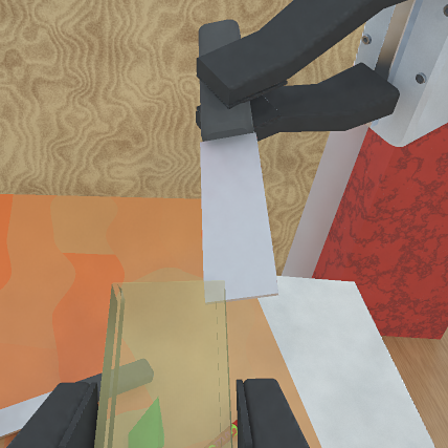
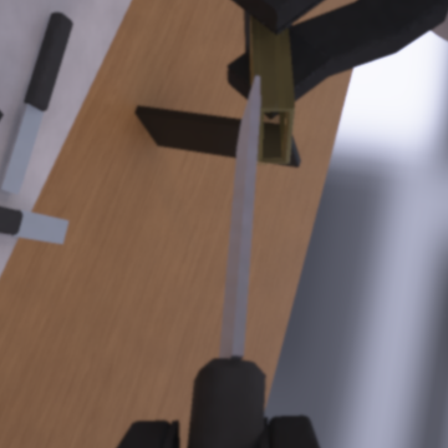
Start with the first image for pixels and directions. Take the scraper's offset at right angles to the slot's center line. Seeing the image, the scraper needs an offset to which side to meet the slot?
The left
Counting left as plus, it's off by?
-18 mm
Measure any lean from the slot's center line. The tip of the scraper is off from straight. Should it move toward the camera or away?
away
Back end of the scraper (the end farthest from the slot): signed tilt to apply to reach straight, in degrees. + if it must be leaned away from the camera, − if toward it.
-6°
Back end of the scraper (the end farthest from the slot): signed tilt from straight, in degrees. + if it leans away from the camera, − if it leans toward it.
6°
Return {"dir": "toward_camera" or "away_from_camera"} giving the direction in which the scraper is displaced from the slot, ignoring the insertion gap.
{"dir": "away_from_camera"}
